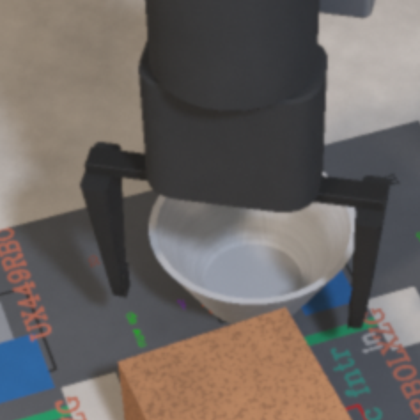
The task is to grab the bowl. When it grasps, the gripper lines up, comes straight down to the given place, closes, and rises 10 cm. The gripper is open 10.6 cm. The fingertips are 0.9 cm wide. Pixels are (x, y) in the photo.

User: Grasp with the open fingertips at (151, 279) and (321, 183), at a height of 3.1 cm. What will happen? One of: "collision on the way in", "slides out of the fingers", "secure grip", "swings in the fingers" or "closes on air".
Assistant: secure grip
